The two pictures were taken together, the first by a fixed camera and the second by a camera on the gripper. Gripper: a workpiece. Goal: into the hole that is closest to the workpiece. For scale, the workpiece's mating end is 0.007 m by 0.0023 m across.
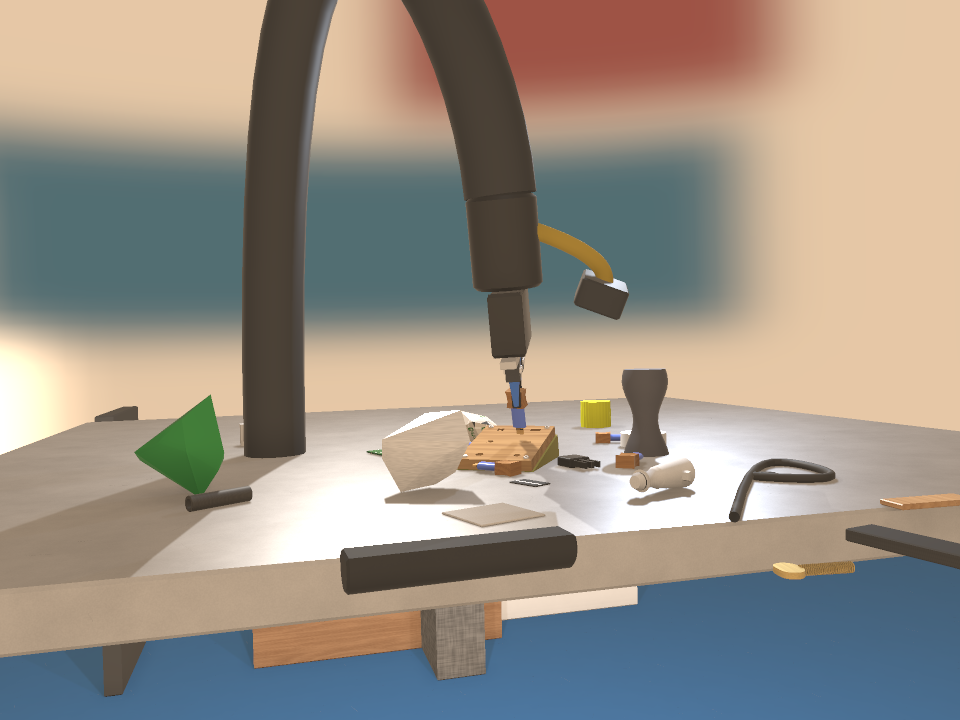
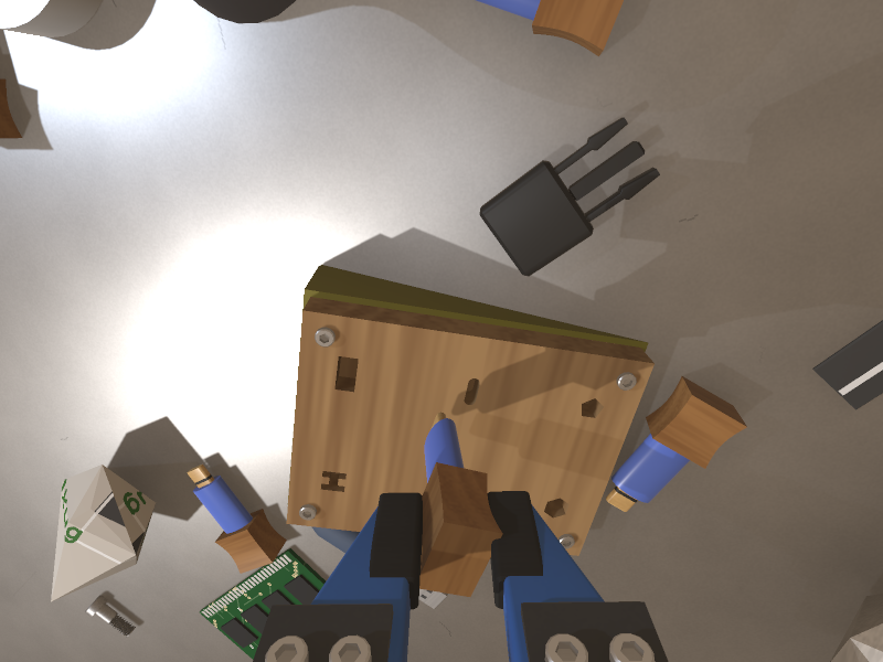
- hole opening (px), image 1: [526, 442]
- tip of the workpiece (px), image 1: [520, 433]
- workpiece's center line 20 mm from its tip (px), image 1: [518, 412]
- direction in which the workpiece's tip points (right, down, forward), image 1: [0.12, 0.95, 0.28]
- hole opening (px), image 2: [472, 391]
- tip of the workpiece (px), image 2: [437, 423]
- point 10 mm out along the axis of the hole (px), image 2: [476, 414]
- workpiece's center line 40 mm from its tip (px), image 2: [457, 561]
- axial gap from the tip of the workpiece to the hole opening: 4.7 mm
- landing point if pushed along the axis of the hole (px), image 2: [437, 412]
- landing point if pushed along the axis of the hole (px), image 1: [520, 438]

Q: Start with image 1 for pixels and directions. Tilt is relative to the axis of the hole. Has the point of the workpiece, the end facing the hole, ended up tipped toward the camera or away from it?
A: Away from it

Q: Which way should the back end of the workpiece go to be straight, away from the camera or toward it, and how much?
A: Away from the camera, 3.0 degrees.

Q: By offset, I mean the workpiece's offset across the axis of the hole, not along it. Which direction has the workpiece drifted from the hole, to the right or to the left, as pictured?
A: It has drifted to the left.

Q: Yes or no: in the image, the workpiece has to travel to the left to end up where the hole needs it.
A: No

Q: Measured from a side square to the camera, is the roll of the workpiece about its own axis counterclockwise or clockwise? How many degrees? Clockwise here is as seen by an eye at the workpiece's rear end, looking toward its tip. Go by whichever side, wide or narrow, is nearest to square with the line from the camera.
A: Unclear from this view: somewhere between 65.0 degrees clockwise and 8.0 degrees clockwise. A closer look or another angle would help.

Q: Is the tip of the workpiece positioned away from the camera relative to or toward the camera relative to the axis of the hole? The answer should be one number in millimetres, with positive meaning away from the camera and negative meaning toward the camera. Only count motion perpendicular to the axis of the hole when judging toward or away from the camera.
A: 9.1

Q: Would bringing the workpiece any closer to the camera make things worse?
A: No

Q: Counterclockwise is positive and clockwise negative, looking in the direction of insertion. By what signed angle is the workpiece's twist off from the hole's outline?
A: -8.7°

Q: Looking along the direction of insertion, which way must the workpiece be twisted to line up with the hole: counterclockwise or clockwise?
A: counterclockwise

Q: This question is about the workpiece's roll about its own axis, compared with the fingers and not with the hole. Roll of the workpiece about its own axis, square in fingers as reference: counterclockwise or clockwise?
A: clockwise

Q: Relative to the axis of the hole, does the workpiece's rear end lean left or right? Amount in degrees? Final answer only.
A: left, 0.8 degrees

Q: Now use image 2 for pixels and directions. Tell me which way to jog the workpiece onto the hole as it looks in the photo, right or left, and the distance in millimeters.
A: Right, 9.0 millimeters

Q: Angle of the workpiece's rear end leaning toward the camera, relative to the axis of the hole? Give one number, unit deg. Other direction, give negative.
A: -0.8
